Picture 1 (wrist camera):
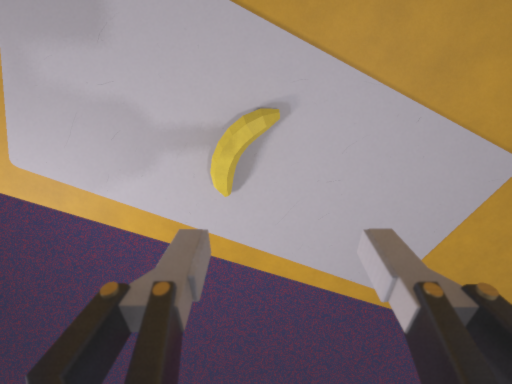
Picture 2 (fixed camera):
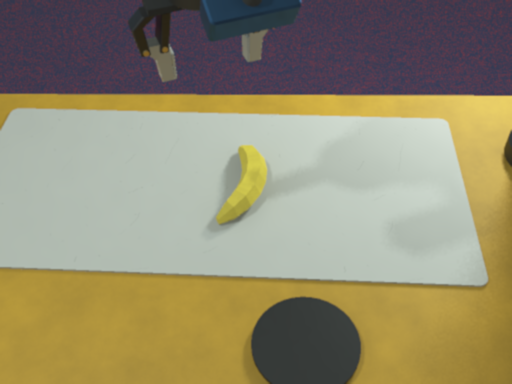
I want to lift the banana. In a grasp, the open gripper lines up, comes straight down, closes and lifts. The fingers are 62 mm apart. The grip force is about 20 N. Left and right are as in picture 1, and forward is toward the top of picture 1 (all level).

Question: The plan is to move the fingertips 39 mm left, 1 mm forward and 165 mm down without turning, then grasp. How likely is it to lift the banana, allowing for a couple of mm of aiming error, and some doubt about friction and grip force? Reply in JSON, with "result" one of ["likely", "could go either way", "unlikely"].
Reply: {"result": "unlikely"}
